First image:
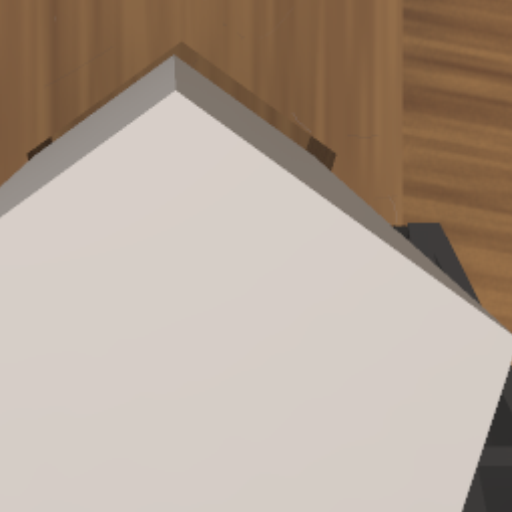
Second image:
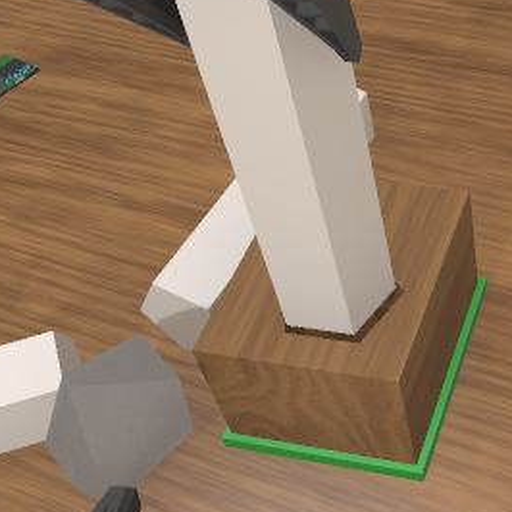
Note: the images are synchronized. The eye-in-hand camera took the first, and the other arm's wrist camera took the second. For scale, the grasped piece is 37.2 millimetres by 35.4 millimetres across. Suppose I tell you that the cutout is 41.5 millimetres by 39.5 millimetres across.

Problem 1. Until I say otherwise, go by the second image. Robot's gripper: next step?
It's lined up and straight, so slide it straight in.
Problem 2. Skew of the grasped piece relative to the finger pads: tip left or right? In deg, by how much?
0 degrees
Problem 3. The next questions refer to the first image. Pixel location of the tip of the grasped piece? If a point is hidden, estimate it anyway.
[173, 201]
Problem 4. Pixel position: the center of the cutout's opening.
[181, 204]
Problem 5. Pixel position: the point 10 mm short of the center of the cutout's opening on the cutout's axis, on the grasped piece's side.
[181, 212]
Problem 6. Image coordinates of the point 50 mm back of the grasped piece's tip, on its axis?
[174, 249]
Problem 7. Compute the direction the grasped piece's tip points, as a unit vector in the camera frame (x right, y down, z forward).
[0.00, -0.02, 1.00]
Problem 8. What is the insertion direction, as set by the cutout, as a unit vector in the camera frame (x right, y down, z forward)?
[0.00, -0.02, 1.00]
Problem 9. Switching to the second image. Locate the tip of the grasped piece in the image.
[336, 294]
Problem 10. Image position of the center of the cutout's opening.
[339, 298]
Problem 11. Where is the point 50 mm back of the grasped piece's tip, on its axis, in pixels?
[303, 171]
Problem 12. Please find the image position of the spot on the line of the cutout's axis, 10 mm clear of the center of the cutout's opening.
[333, 276]
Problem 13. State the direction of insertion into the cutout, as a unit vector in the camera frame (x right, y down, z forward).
[0.12, 0.60, 0.79]
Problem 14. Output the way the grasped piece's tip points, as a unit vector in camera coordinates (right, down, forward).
[0.11, 0.60, 0.79]
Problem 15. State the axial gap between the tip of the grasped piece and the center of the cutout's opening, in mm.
1 mm
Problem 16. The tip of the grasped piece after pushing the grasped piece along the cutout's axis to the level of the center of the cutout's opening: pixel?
[336, 296]
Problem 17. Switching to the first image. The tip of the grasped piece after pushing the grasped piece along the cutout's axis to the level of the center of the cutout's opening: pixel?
[173, 200]
